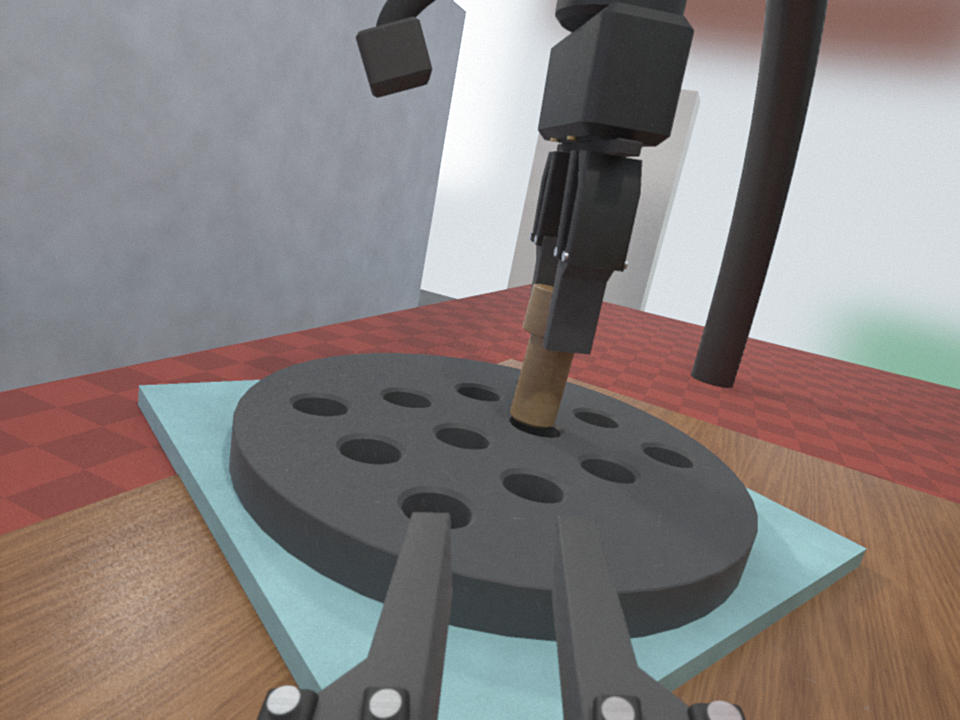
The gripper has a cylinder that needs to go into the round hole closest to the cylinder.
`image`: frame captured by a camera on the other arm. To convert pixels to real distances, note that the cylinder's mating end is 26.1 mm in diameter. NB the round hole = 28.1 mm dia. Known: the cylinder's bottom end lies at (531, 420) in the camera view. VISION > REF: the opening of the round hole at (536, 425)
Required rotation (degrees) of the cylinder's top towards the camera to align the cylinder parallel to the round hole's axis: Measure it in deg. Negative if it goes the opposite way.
+3
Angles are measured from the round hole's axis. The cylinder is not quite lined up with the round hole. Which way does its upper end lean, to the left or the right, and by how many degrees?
To the right, 2°
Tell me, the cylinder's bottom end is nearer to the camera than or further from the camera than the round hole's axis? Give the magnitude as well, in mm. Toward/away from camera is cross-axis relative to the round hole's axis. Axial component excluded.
2 mm further
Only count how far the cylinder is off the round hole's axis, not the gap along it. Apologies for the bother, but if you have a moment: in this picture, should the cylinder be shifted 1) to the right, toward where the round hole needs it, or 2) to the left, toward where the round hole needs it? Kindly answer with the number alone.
1
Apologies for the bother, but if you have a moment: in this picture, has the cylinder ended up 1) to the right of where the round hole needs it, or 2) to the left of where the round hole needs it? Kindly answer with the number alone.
2
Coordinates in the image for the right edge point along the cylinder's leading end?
(550, 425)
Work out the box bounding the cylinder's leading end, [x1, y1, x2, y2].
[512, 412, 550, 428]
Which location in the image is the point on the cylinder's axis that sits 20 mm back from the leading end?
(540, 387)
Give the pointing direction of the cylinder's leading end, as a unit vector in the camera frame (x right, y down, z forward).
[-0.23, 0.95, 0.22]
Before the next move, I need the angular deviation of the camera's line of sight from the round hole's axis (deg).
70
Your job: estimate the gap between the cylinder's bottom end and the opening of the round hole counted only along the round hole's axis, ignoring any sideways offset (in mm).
2
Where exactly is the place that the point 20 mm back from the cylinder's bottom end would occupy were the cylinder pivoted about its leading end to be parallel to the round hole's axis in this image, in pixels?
(539, 387)
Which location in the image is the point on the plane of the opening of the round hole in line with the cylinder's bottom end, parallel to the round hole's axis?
(530, 423)
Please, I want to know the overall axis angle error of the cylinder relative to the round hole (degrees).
3
